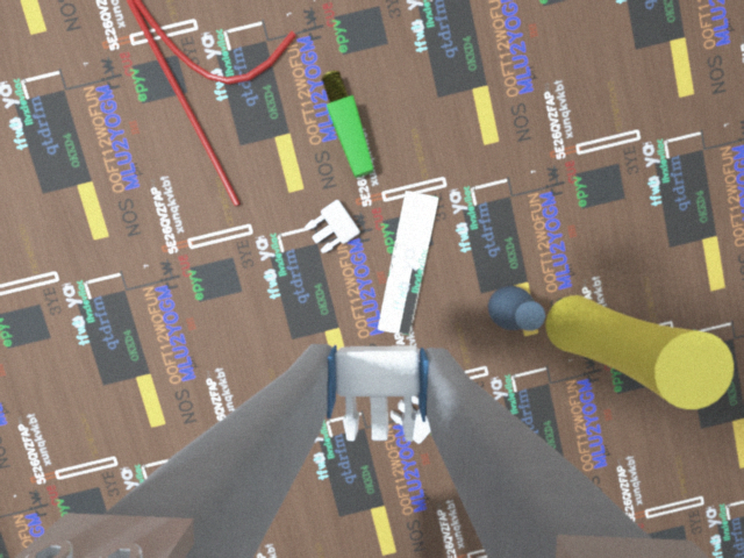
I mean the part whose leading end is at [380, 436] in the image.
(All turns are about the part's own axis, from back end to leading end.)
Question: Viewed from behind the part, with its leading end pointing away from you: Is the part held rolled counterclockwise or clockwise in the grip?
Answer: Clockwise
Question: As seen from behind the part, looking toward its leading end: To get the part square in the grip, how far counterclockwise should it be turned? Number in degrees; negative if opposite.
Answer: +6
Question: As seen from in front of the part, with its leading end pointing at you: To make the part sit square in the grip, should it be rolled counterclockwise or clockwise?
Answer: Clockwise
